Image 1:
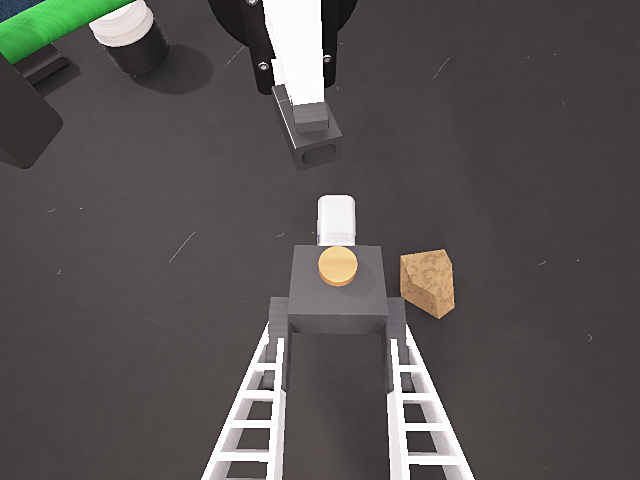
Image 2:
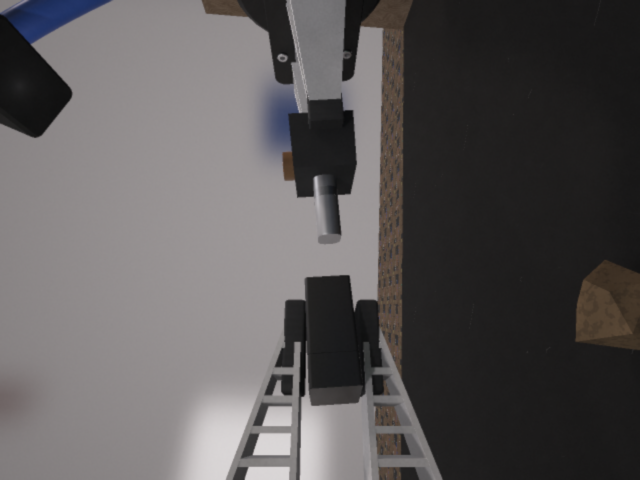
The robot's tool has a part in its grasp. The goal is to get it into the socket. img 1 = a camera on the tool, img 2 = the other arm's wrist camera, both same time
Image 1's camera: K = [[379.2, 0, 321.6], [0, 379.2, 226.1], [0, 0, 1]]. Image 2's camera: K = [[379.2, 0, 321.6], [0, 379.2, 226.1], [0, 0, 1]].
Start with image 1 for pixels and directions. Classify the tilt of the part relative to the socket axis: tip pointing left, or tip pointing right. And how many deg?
Right, 19°
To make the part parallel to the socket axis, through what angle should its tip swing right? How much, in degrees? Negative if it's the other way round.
-19
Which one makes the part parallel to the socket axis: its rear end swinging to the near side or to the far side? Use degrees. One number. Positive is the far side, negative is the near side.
5
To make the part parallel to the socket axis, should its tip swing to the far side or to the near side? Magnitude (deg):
Near side, 5°
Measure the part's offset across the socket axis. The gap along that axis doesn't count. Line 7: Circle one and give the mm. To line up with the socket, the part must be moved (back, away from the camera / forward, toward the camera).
Forward, toward the camera, 2.0 mm
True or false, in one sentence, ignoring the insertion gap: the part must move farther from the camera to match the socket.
False, it must not move farther from the camera.
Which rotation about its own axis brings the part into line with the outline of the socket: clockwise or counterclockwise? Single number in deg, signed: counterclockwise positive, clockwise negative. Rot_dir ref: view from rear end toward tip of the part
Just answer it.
0
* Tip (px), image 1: (336, 201)
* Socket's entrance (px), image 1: (319, 154)
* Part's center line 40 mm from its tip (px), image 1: (336, 313)
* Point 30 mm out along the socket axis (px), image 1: (346, 221)
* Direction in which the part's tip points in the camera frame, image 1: [0.02, -0.88, 0.47]
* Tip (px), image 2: (329, 239)
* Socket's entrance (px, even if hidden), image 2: (327, 290)
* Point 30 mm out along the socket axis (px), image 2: (321, 218)
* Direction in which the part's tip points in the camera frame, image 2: [0.07, 0.94, -0.32]
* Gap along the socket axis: 20.1 mm
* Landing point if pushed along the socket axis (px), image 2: (333, 289)
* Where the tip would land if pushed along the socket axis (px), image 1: (318, 157)
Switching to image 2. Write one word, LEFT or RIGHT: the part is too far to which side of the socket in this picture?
RIGHT
